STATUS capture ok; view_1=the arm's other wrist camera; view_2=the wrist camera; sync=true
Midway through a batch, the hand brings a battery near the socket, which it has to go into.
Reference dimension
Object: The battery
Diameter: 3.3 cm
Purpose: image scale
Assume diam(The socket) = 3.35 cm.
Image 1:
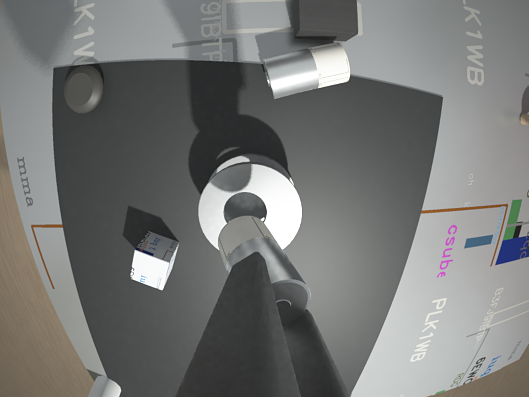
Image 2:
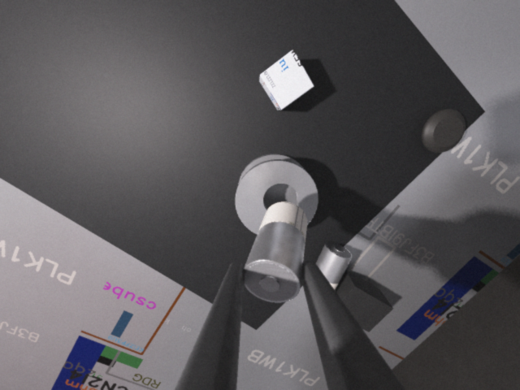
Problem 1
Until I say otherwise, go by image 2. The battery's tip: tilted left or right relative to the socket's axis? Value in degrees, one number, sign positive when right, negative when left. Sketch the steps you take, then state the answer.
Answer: Tip at (285, 219)
50 mm back along its center line: (273, 268)
If it were straight, that would be at (296, 257)
The difference has a component of 25.0 px left
At about 1.71 px/mm, that's 25.0 / 1.71 = 14.6 mm
Its rear end leans asin(14.6 / 50) = 17° that way, so its tip points right
So: +17
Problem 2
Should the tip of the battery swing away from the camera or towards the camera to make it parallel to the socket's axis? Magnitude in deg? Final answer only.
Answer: away, 6 degrees
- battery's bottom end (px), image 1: (243, 239)
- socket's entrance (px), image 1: (245, 212)
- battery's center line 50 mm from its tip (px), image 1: (270, 292)
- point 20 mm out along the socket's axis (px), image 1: (244, 223)
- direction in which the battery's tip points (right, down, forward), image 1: [-0.32, -0.41, 0.86]
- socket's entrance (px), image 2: (280, 200)
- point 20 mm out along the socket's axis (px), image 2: (282, 208)
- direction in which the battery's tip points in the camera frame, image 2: [0.22, -0.48, 0.85]
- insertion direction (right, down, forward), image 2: [-0.03, -0.32, 0.95]
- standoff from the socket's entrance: 43.7 mm
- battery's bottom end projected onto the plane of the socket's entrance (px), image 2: (280, 200)
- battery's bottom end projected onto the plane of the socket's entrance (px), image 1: (245, 213)
